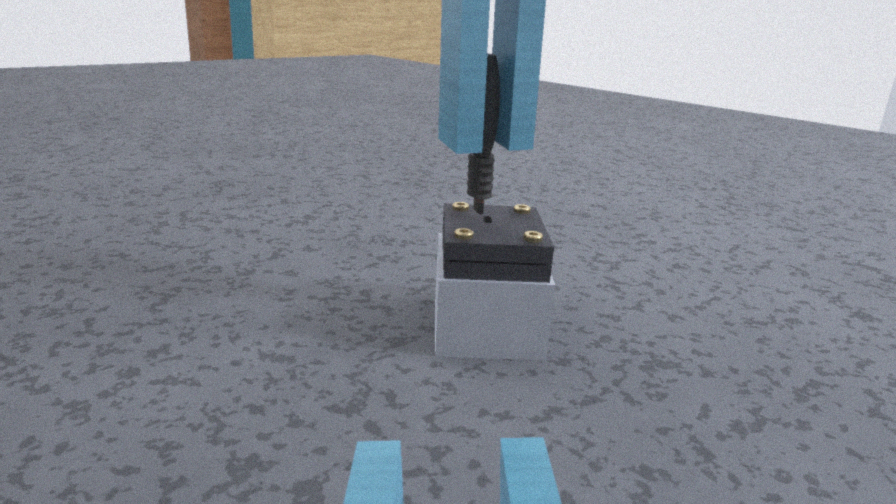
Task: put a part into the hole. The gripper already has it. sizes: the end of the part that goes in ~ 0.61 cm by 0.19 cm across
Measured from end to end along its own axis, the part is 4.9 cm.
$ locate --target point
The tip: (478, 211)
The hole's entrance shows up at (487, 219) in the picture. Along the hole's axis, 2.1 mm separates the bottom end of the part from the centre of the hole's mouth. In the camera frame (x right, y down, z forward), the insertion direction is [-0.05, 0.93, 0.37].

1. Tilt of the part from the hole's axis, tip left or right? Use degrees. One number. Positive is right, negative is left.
1

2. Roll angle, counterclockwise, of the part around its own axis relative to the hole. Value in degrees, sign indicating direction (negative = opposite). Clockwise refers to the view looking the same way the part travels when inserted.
17

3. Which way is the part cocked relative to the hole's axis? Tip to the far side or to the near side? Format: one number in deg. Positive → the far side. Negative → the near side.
3

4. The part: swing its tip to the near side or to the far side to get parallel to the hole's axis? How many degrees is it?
Near side, 3 degrees

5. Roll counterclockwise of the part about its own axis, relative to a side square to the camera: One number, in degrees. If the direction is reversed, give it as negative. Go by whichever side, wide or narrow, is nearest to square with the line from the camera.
22

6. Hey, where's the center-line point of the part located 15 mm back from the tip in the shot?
(480, 166)

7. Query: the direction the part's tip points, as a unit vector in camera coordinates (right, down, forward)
[-0.03, 0.91, 0.41]

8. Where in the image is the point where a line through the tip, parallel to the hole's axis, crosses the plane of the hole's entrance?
(478, 217)
